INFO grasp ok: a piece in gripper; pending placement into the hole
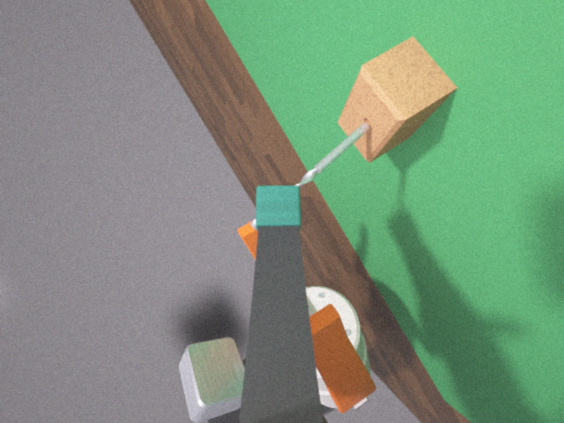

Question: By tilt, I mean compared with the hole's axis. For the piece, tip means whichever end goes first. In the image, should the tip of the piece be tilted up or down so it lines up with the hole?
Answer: down

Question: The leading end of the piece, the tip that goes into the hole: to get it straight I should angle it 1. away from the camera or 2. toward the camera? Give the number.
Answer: 1

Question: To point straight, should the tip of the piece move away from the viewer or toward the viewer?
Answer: away

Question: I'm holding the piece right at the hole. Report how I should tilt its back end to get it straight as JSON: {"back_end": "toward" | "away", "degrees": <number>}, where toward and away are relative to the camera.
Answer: {"back_end": "toward", "degrees": 3}

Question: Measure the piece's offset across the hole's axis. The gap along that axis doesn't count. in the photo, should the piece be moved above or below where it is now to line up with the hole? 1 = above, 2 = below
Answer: 1

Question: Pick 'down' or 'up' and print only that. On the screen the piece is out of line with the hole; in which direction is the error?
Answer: down

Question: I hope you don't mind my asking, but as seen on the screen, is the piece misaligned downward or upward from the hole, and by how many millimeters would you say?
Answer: Downward, 1 mm
